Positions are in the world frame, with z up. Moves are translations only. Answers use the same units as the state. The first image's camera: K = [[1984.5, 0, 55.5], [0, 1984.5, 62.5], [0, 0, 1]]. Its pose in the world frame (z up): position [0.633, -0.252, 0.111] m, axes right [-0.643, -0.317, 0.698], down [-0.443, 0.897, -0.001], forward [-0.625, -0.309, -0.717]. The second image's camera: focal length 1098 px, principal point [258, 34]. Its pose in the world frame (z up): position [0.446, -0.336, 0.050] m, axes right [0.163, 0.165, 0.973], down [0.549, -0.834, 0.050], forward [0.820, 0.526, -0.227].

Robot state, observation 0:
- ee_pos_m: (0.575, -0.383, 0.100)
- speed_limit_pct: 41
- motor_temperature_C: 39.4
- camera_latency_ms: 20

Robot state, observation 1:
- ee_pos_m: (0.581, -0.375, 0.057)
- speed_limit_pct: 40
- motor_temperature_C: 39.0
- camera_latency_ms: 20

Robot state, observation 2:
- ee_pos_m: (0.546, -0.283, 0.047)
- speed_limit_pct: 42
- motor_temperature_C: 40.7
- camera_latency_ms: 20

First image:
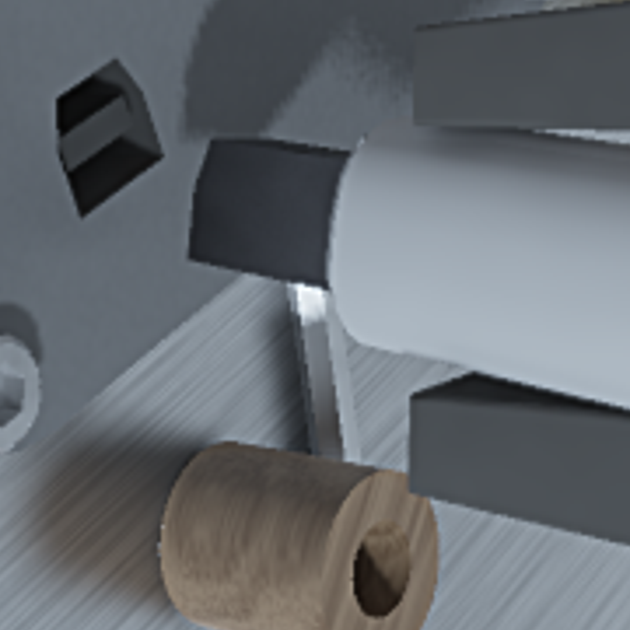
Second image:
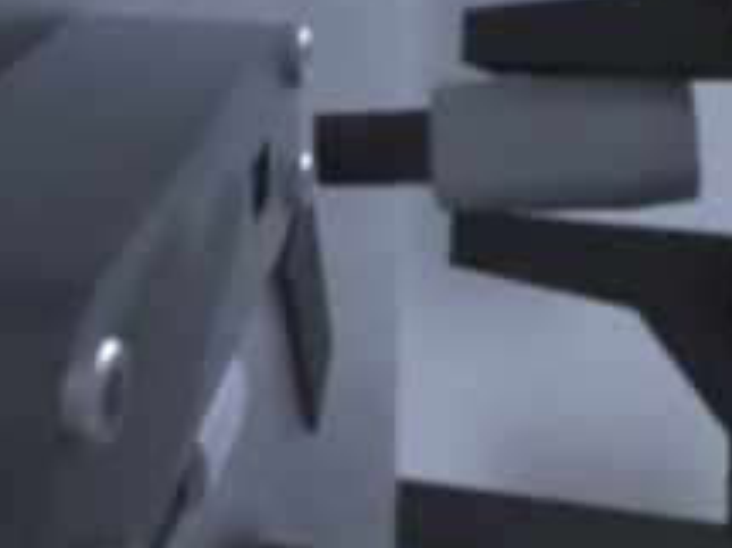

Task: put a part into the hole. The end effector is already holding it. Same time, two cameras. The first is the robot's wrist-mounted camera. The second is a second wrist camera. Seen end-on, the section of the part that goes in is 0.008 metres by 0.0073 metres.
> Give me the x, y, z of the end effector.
(0.546, -0.283, 0.047)

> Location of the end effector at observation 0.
(0.575, -0.383, 0.100)
